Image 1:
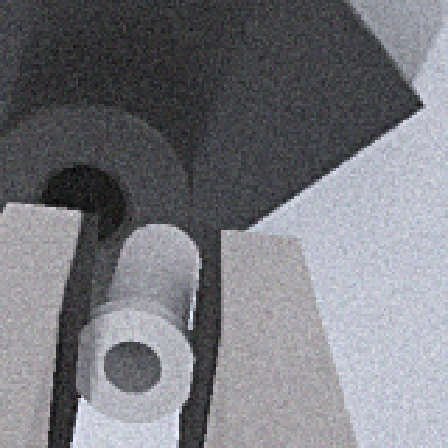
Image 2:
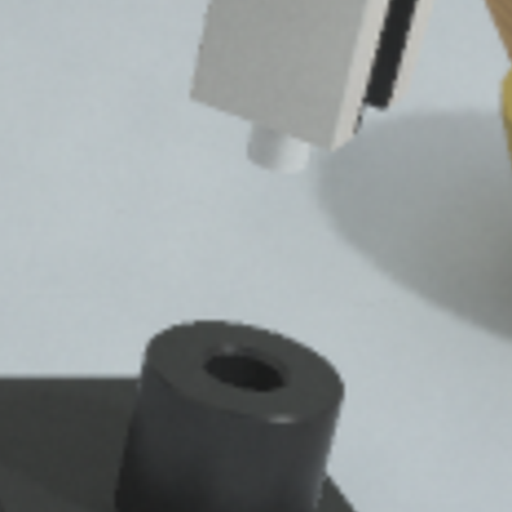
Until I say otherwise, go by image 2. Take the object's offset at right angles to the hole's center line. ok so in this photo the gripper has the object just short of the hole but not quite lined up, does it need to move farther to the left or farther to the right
farther to the right

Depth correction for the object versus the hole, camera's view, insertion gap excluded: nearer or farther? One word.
nearer

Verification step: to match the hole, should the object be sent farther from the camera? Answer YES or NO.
NO
